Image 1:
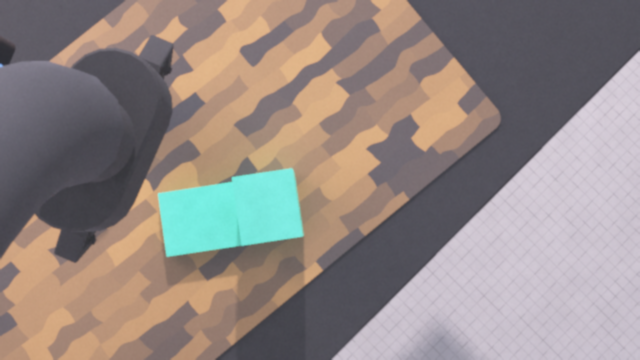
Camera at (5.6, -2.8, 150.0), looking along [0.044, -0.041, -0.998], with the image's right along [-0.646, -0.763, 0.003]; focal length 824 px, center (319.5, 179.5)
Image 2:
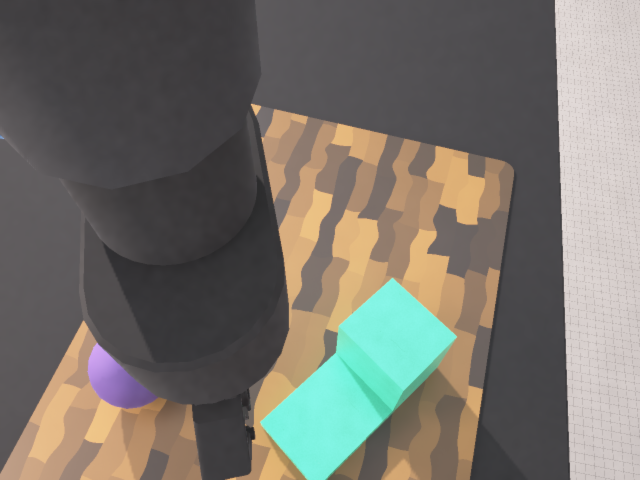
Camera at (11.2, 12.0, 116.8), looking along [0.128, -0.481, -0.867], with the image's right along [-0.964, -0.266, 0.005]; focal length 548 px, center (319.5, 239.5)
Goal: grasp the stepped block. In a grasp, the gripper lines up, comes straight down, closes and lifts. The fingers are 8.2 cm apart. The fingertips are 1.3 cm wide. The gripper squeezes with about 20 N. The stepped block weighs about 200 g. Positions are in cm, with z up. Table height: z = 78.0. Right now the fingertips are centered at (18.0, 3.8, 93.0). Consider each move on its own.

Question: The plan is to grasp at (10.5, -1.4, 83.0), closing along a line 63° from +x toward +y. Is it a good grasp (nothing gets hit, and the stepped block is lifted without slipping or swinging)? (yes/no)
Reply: yes

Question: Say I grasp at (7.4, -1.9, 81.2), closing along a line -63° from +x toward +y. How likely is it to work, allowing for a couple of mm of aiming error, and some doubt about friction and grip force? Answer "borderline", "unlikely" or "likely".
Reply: unlikely

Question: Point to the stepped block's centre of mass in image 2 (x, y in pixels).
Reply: (377, 363)
